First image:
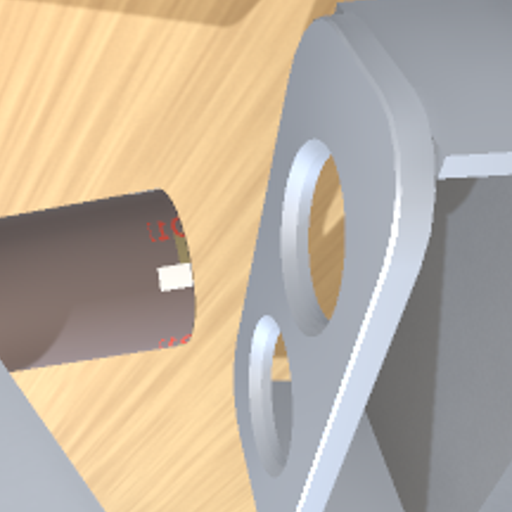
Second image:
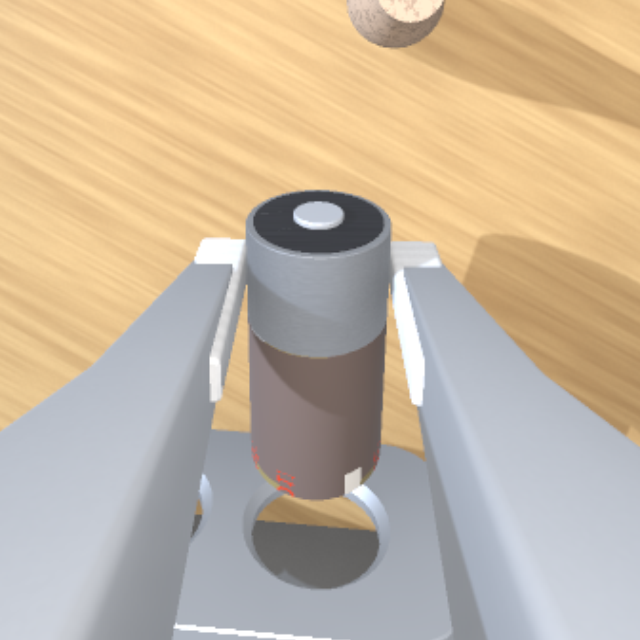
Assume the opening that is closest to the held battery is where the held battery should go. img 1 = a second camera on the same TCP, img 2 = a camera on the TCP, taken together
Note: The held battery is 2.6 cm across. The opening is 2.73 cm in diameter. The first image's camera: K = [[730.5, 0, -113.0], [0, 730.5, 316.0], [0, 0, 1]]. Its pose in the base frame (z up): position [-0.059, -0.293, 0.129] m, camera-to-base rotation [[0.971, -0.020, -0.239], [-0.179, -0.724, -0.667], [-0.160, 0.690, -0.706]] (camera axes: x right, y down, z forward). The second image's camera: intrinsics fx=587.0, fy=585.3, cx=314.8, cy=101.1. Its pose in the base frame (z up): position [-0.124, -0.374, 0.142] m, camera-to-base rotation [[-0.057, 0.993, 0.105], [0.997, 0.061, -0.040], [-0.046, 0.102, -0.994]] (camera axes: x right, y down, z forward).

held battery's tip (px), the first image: (171, 266)
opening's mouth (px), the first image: (308, 239)
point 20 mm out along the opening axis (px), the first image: (175, 244)
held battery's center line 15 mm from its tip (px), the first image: (78, 282)
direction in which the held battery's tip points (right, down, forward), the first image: [0.98, -0.17, -0.14]
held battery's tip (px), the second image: (315, 442)
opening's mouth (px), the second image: (316, 521)
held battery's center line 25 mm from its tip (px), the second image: (317, 337)
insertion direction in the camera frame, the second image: [-0.06, 0.99, 0.10]
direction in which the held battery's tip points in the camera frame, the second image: [-0.01, 0.96, 0.27]
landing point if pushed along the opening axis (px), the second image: (309, 537)
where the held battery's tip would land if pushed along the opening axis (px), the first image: (314, 262)
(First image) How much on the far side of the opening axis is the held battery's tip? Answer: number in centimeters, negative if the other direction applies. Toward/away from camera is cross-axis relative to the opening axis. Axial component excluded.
-0.26
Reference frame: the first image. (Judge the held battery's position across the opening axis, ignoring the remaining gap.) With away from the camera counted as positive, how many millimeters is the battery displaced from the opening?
-2.6 mm
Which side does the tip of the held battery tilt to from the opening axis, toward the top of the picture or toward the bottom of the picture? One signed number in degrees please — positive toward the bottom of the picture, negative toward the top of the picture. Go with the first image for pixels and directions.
-8
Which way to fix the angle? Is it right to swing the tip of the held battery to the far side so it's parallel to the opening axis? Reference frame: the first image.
no
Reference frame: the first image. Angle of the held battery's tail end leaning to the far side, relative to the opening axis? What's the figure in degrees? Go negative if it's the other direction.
-6
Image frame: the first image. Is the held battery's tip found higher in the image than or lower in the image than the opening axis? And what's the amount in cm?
0.36 cm lower
